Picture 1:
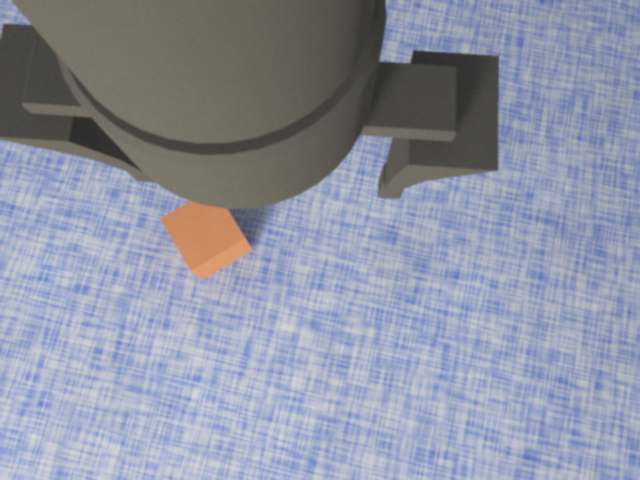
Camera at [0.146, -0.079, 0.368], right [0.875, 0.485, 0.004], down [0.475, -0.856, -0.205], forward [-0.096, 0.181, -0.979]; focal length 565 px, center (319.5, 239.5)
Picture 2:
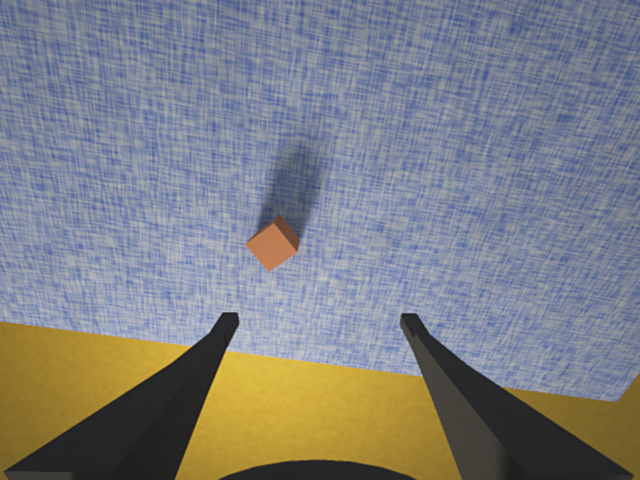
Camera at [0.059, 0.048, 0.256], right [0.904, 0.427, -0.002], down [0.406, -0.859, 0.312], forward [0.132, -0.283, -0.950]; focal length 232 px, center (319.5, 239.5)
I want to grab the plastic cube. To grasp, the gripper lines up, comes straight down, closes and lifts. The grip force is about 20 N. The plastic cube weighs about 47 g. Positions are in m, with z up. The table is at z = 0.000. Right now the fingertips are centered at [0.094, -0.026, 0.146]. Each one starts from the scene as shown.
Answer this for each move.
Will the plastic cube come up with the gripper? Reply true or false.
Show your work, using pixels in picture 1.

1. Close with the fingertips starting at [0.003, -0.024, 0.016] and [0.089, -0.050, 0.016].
Open fingertips: [165, 174] and [260, 272]
Their height above the table: 0.016 m
Way in: clear.
The fingers overlap it by 0.021 m from their tips.
Width at the pads: 0.038 m
Once gripped, the pads press on it about 5° from head-on.
Weight: about 47 g
Center of mass: [208, 235], 0.007 m horizontally from the middle of where it's gripped
The pads can hold that.
Answer: true

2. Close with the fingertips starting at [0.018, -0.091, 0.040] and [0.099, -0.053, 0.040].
Open fingertips: [115, 268] and [268, 278]
Their height above the table: 0.040 m
Way in: clear.
Between the pads: nothing. They close 0.003 m short of it.
Answer: false

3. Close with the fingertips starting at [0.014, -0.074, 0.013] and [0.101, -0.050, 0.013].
Open fingertips: [140, 249] and [277, 282]
Their height above the table: 0.013 m
Way in: clear.
The fingers overlap it by 0.024 m from their tips.
They meet a corner or a slope.
That's too steep for friction to hold.
Answer: false

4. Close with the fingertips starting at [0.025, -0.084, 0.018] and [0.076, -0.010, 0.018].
Open fingertips: [143, 269] and [273, 207]
Their height above the table: 0.018 m
Way in: clear.
The fingers overlap it by 0.019 m from their tips.
Width at the pads: 0.037 m
Once gripped, the pads press on it about 5° from head-on.
Weight: about 47 g
Center of mass: [208, 235], 0.002 m horizontally from the middle of where it's gripped
The pads can hold that.
Answer: true

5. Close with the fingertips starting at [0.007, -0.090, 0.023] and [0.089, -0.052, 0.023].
Open fingertips: [112, 262] and [257, 273]
Their height above the table: 0.023 m
Way in: clear.
The fingers overlap it by 0.014 m from their tips.
They meet a corner or a slope.
That's too steep for friction to hold.
Answer: false
